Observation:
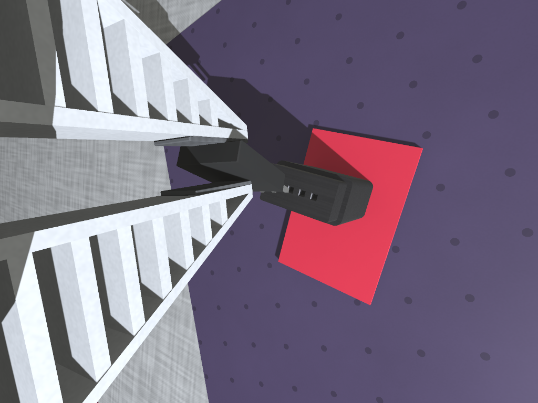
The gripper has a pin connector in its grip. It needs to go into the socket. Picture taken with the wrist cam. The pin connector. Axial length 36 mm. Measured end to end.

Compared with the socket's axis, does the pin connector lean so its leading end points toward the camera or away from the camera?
away
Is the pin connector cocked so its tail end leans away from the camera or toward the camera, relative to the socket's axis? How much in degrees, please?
3° toward
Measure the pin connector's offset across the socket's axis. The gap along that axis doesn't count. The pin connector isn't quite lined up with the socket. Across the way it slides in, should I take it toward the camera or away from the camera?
toward
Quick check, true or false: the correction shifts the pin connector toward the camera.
True
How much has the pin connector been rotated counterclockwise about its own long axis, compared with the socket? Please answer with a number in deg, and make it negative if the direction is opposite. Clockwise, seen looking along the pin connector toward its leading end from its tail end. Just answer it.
16
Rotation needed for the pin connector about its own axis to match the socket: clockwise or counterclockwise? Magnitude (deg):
16° clockwise
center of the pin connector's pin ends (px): (268, 190)
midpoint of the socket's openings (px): (296, 191)
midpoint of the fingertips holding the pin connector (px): (233, 163)
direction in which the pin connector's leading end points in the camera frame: [0.45, 0.24, 0.86]
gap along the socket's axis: 6.9 mm
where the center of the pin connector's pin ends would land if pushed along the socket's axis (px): (277, 190)
